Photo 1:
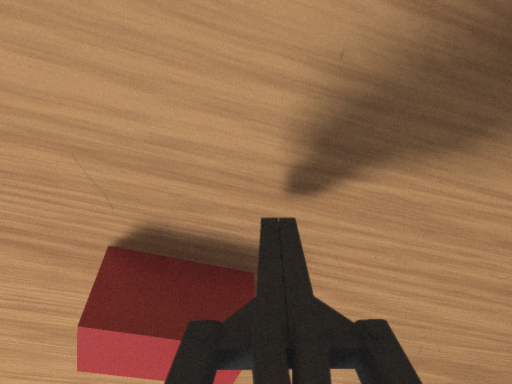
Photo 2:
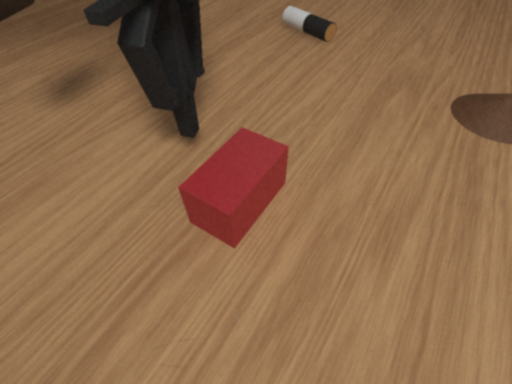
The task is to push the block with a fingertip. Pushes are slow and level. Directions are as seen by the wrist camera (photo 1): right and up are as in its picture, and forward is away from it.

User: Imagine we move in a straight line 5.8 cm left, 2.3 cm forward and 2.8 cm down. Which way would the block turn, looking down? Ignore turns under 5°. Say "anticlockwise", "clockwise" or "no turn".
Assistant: anticlockwise

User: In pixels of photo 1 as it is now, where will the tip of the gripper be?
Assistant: (127, 294)

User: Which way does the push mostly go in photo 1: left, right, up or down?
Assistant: left

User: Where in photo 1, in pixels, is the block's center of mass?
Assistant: (170, 319)
